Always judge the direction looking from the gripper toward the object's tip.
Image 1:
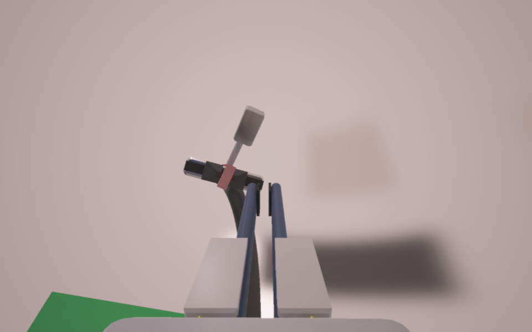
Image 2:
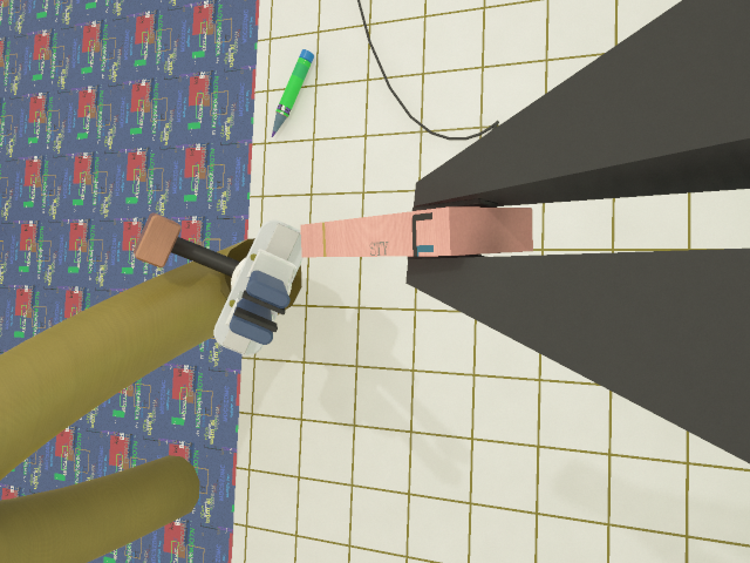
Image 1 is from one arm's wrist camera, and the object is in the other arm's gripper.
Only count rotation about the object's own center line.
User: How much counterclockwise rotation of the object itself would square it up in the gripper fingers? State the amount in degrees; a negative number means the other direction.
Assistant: -10
